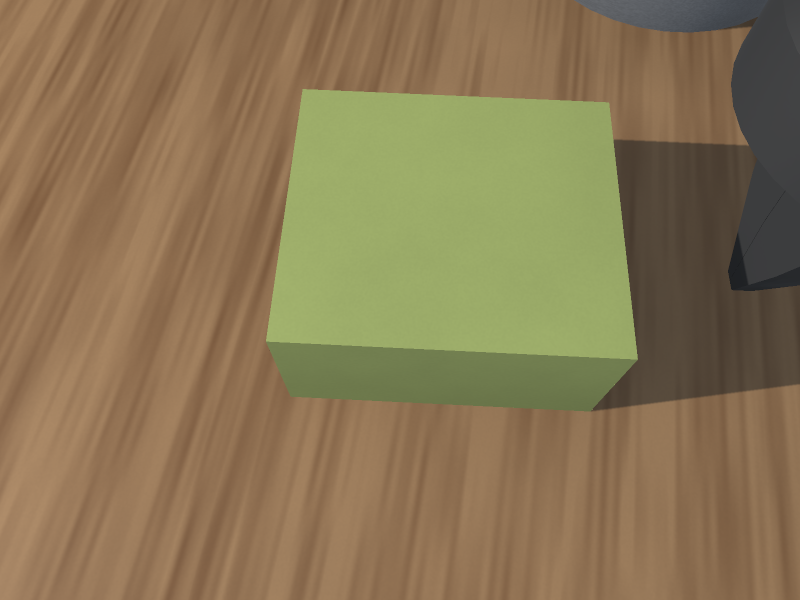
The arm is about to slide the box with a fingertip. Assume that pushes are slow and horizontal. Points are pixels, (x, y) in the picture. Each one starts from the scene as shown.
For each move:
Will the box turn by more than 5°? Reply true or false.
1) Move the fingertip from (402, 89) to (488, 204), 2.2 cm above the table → true
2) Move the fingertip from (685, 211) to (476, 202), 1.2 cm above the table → true
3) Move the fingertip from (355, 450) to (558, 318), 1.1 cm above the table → true
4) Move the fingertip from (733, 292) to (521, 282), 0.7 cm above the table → false
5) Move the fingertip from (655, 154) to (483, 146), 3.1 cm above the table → true
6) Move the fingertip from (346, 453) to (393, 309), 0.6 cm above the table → true
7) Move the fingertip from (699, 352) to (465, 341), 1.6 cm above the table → true
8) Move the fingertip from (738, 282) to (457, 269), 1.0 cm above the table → false
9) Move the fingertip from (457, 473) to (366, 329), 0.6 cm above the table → true
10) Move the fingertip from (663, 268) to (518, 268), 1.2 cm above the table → false
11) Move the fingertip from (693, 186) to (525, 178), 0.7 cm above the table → true
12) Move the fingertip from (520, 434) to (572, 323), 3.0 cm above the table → true
